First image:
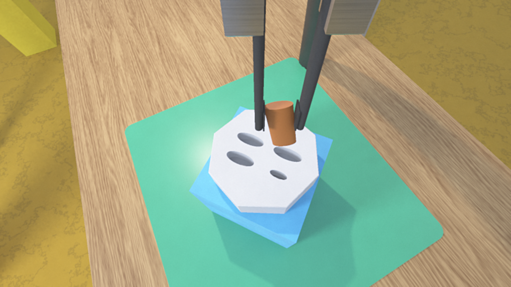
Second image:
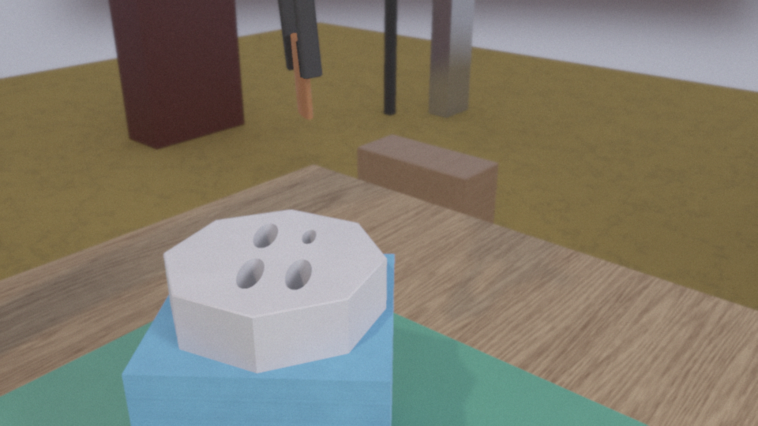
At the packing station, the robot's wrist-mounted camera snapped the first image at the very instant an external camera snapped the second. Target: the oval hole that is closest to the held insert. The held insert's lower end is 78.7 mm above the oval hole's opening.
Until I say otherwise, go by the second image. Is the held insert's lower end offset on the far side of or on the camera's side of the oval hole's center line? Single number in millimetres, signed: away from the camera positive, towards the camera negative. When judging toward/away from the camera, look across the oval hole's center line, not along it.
1.2
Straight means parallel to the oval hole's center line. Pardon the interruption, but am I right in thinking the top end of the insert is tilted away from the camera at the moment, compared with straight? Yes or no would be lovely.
No
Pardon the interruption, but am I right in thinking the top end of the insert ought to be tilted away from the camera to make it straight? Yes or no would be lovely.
Yes
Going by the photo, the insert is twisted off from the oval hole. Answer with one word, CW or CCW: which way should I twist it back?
CW
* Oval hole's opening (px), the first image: [278, 174]
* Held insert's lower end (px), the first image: [284, 142]
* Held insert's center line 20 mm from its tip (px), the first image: [281, 127]
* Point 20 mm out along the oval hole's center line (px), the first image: [279, 168]
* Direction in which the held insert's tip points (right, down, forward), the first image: [0.19, 0.53, 0.83]
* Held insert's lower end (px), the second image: [305, 112]
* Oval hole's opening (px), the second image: [309, 236]
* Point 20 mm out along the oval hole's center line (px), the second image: [307, 206]
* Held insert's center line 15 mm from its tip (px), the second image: [303, 88]
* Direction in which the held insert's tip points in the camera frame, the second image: [0.02, 0.82, 0.57]
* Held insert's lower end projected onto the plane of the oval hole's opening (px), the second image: [310, 235]
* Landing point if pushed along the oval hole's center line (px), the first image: [279, 175]
